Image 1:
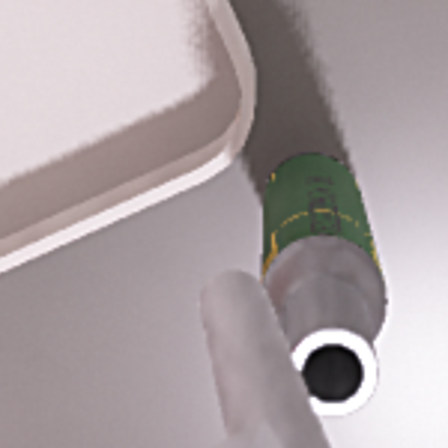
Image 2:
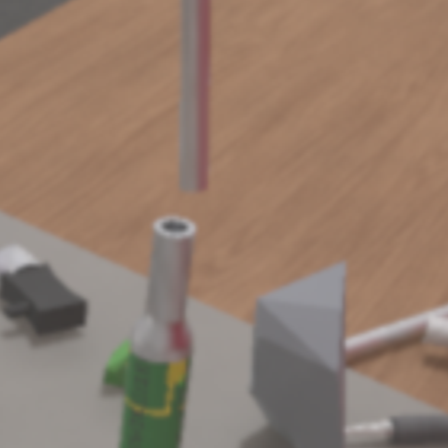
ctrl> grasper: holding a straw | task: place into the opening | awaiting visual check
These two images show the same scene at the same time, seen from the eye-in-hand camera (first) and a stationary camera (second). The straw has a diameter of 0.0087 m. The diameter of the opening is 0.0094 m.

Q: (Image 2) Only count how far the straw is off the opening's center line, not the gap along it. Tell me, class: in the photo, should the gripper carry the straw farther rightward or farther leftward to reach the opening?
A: It should carry it farther leftward.
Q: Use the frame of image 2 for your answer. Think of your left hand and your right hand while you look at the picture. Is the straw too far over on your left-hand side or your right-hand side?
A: It's too far over on the right-hand side.
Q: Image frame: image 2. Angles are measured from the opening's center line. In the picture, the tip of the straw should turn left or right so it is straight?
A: left
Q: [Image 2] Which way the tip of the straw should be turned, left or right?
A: It should be turned to the left.
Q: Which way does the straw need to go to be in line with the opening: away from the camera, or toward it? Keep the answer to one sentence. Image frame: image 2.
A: It needs to go away from the camera.
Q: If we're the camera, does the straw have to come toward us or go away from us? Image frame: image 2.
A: away from us
